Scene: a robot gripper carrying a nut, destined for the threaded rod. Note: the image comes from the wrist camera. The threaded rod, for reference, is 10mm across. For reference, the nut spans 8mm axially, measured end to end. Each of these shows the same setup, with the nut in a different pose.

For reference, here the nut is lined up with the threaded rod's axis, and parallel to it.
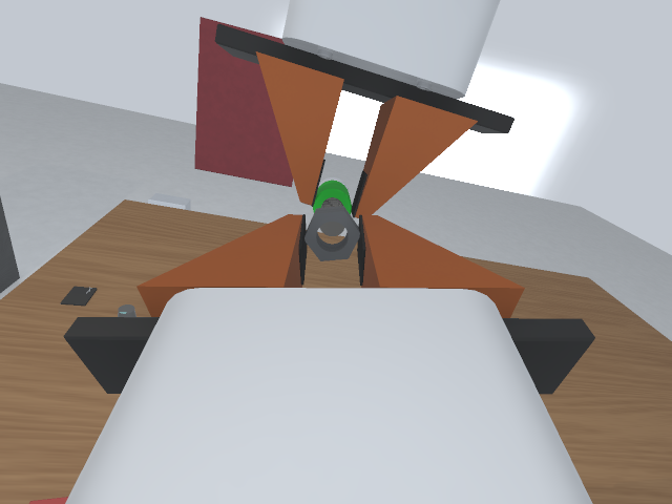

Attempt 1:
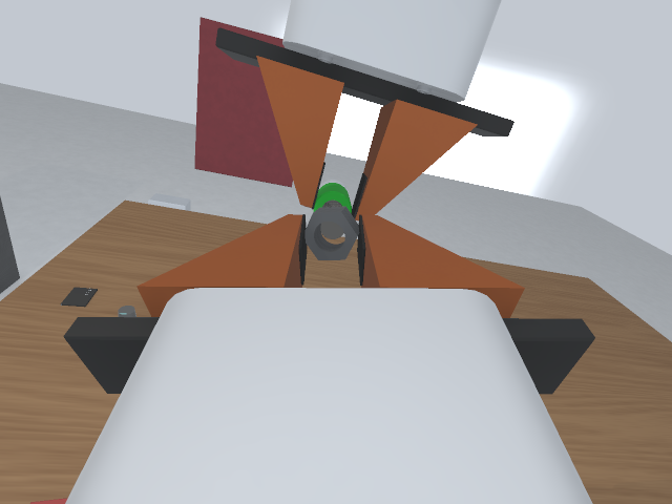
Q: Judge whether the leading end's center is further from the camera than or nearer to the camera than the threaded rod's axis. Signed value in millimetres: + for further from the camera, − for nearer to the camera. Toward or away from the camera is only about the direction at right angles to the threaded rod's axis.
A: -1.1
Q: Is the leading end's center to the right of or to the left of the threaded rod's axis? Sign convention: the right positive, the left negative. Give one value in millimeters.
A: 0.9
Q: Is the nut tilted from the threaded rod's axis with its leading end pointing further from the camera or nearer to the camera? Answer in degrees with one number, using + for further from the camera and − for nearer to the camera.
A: 0
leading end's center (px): [335, 229]

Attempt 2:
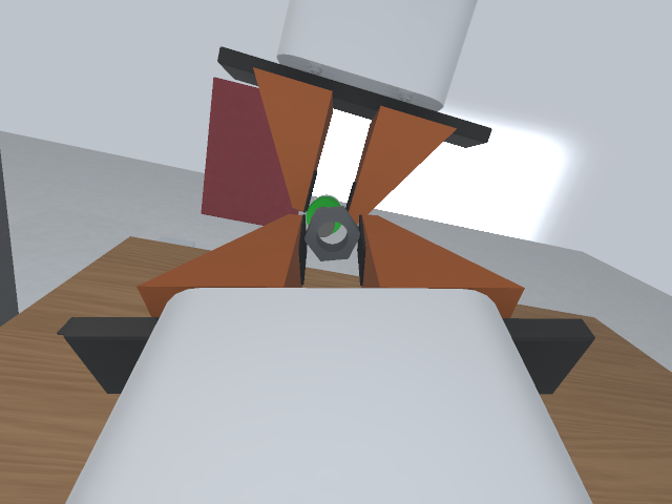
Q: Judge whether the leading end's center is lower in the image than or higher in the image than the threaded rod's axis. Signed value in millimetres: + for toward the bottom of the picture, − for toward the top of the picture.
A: 0.0
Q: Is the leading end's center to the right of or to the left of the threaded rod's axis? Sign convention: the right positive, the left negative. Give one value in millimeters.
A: 4.0
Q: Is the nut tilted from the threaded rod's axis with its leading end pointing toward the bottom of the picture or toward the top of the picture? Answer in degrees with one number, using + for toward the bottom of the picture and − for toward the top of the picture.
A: -8
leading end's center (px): [332, 229]

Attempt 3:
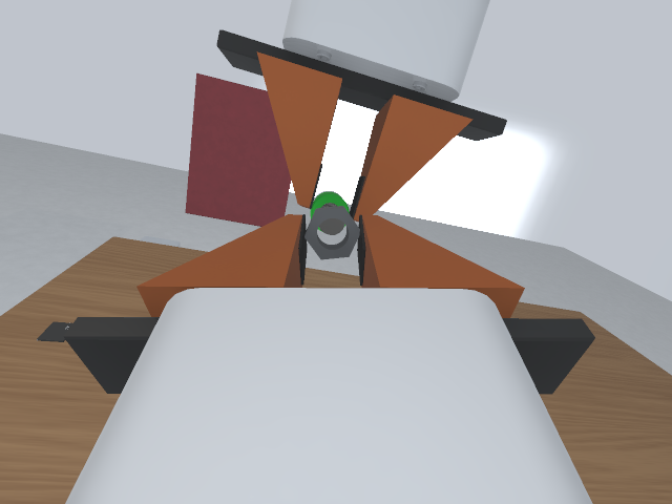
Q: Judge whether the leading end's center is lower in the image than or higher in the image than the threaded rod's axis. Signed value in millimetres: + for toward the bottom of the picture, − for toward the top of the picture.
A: 2.2
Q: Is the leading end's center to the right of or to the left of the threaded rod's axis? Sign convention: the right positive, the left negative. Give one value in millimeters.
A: -0.1
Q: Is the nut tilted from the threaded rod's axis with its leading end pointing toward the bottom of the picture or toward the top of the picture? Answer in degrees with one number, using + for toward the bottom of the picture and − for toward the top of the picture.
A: 0
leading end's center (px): [331, 230]

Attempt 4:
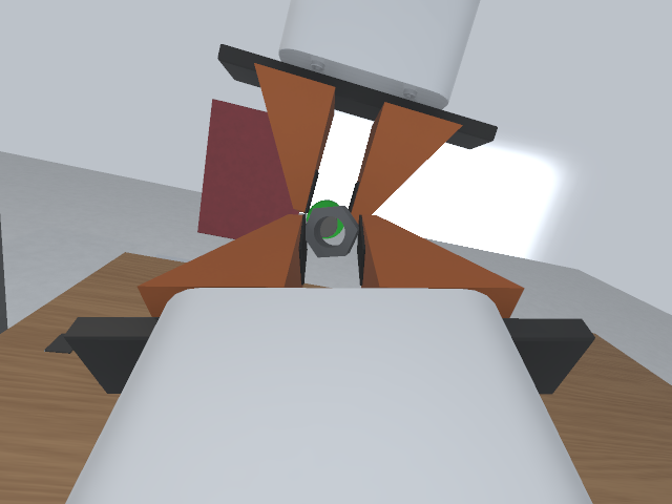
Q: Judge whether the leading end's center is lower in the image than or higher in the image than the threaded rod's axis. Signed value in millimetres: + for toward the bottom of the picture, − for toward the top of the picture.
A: 1.6
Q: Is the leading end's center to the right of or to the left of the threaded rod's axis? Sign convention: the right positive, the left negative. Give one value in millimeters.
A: 3.7
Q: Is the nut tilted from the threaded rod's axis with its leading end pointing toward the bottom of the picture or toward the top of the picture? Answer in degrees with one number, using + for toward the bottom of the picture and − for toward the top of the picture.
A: 1
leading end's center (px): [334, 230]

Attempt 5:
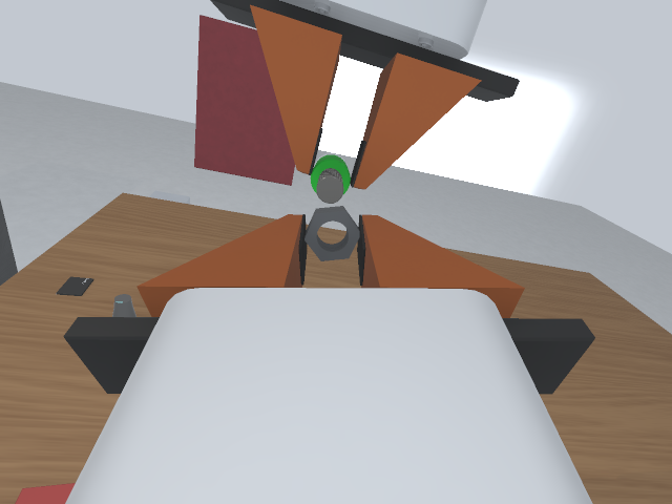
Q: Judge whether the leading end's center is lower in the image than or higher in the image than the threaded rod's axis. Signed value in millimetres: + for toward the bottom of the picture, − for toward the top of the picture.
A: 12.5
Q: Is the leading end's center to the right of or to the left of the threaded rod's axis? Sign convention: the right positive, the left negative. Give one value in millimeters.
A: 0.6
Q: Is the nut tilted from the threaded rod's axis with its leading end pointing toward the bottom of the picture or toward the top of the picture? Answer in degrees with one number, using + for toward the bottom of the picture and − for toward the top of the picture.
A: 1
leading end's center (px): [331, 229]
